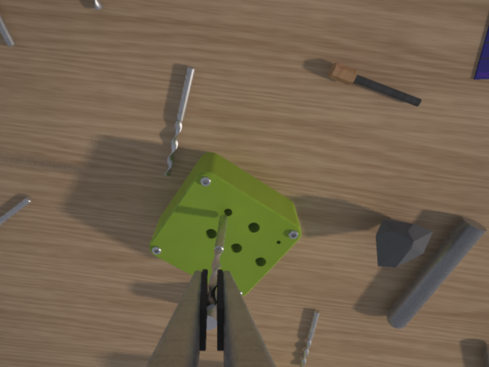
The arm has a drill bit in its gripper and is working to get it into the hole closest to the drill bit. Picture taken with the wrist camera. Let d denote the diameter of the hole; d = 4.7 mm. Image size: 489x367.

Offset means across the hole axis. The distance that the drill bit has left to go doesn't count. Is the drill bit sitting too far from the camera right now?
Yes

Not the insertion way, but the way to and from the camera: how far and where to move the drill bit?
2.4 mm closer to the camera

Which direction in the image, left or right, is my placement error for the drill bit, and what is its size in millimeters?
Left, 2.1 mm

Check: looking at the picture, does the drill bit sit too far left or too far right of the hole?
Too far left

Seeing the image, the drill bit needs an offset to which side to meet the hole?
The right

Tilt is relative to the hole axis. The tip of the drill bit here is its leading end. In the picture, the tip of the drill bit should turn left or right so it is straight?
left
